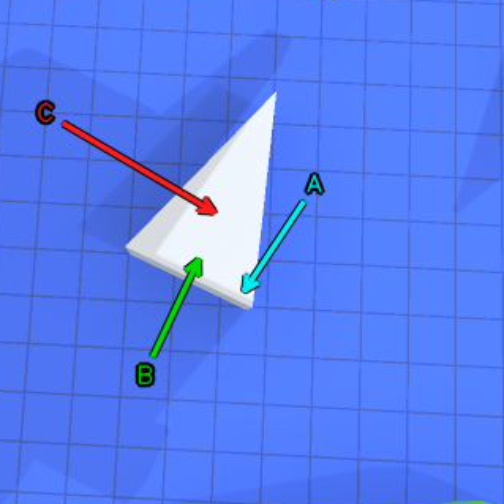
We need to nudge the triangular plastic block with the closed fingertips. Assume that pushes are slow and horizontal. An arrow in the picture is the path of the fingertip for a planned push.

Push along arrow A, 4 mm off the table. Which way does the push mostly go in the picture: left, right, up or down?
down

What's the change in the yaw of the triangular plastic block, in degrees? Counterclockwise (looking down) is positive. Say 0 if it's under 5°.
-17
